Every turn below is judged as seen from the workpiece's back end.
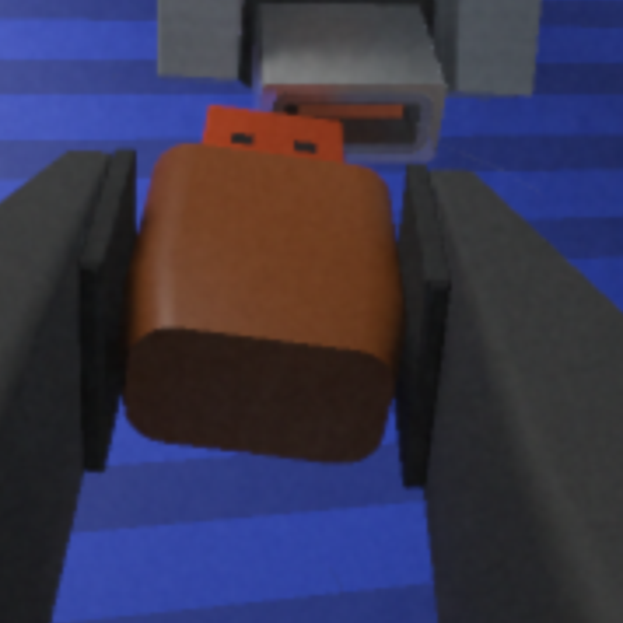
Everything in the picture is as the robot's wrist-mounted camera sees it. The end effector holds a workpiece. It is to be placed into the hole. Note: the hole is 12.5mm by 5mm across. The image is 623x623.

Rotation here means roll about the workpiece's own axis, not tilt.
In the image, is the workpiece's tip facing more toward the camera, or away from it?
Away

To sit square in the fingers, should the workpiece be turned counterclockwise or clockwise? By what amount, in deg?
5° counterclockwise
